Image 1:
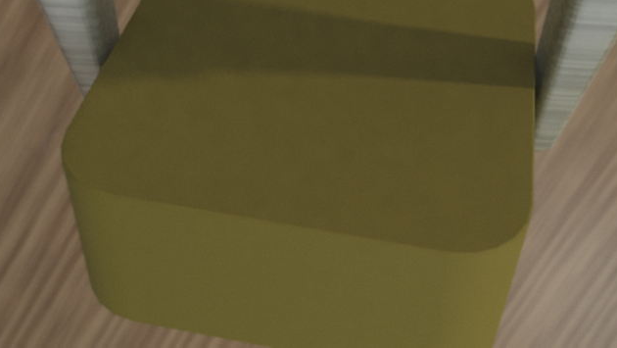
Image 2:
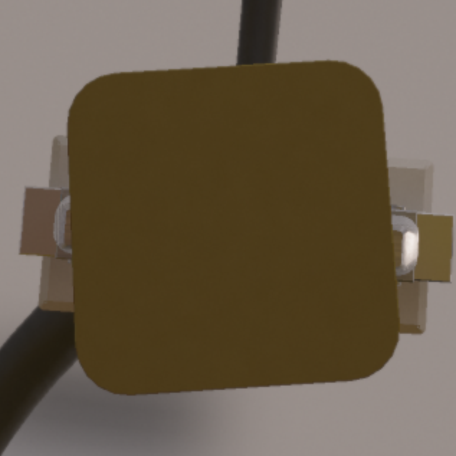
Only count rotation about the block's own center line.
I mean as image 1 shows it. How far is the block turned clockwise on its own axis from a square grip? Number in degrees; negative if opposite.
+7
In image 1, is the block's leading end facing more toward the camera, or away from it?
away
